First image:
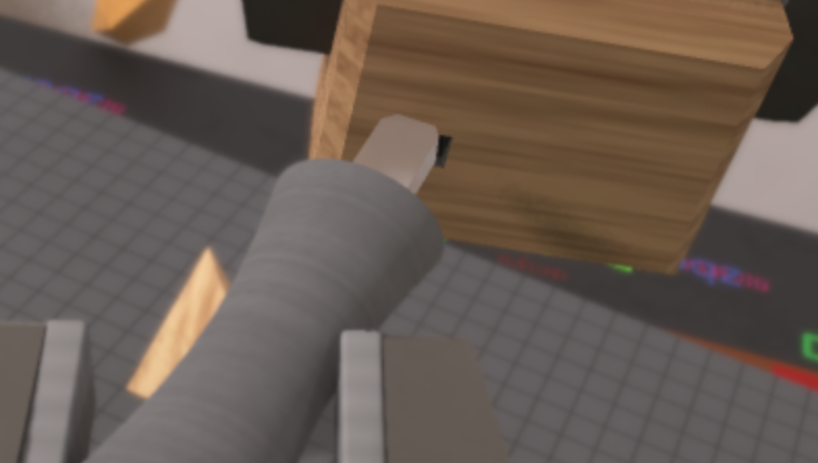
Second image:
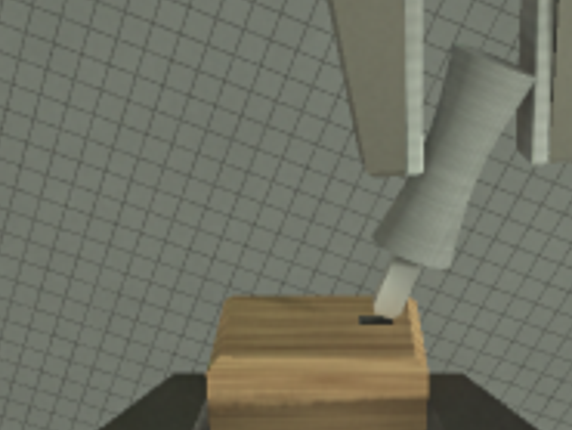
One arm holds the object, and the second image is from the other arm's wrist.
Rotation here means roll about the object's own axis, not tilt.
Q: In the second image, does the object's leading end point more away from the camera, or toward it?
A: away
